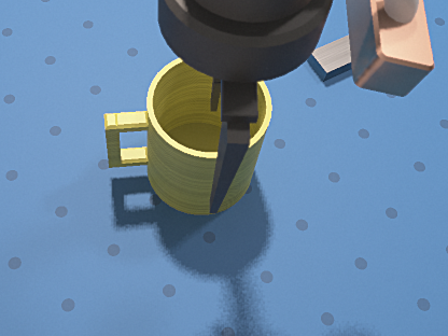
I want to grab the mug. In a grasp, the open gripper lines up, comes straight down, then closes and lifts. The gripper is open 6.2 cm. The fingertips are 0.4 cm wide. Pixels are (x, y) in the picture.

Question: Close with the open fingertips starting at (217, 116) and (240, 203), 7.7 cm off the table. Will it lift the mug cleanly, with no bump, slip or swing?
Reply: Yes.
